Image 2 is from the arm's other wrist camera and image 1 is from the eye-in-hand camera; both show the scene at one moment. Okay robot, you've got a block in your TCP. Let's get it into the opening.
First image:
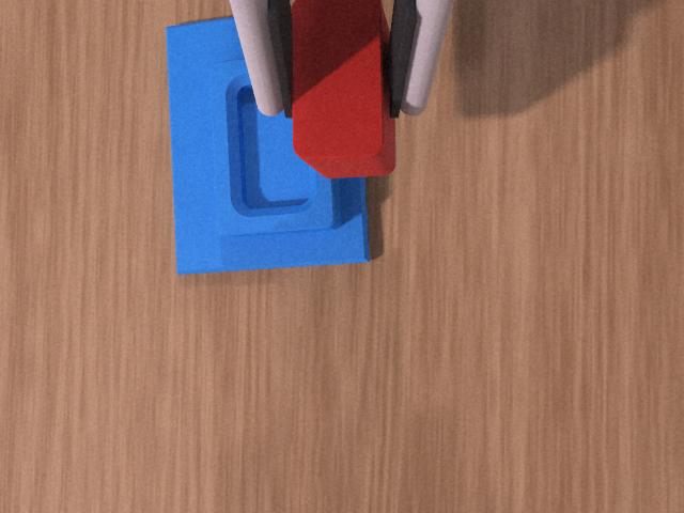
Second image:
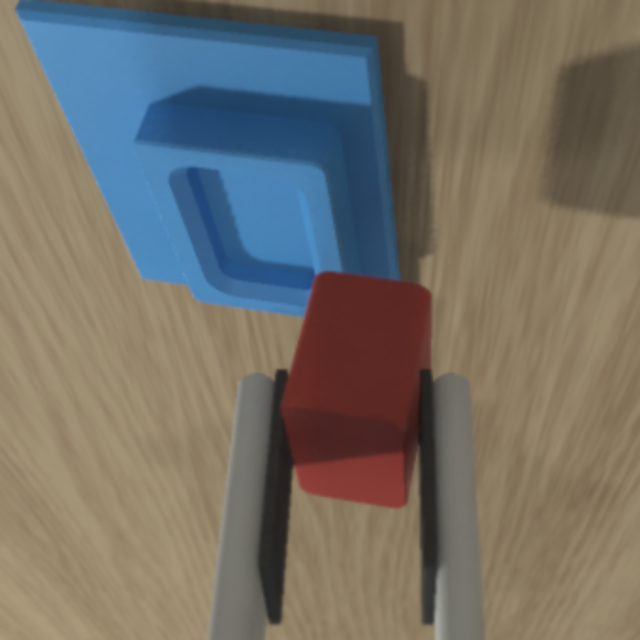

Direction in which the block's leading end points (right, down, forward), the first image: [0.18, 0.05, 0.98]
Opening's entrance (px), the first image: (270, 142)
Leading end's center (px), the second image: (376, 332)
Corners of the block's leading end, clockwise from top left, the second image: (313, 266), (432, 284), (430, 389), (329, 373)
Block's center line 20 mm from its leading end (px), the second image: (347, 461)
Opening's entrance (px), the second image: (251, 242)
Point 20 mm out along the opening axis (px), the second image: (215, 356)
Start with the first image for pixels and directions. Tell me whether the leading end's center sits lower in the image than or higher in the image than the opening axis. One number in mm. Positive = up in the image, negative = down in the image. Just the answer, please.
3
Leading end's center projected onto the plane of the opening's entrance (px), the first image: (366, 122)
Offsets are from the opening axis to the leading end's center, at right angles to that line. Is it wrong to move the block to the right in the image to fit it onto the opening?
Yes
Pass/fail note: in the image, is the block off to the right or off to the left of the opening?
Off to the right
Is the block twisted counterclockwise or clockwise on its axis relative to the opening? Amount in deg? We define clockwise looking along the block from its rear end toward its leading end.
Clockwise, 2.1°
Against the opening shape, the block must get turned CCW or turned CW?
CCW
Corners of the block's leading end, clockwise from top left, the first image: (316, 40), (393, 33), (396, 175), (318, 179)
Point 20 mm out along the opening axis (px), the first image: (238, 121)
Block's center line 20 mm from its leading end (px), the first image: (336, 73)
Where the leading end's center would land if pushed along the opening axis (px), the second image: (396, 254)
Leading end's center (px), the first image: (355, 106)
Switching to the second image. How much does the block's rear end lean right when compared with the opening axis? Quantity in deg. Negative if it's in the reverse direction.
0.9
